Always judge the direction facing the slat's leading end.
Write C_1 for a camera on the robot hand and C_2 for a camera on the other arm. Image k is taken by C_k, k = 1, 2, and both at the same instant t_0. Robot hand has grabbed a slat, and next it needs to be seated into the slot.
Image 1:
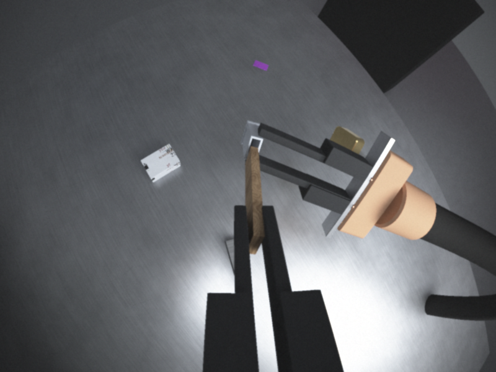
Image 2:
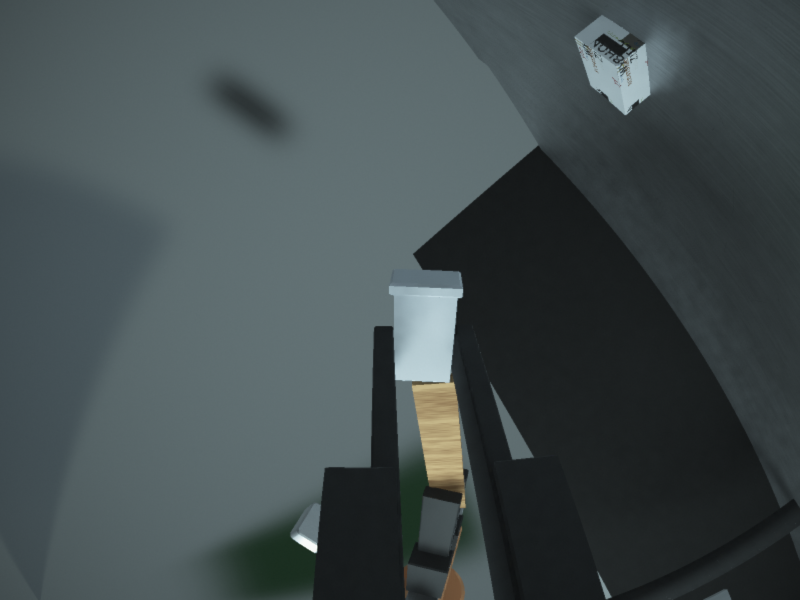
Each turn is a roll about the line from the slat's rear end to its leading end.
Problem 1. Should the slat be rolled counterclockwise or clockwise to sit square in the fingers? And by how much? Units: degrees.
12° clockwise
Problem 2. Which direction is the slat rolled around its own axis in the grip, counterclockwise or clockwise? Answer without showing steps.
counterclockwise
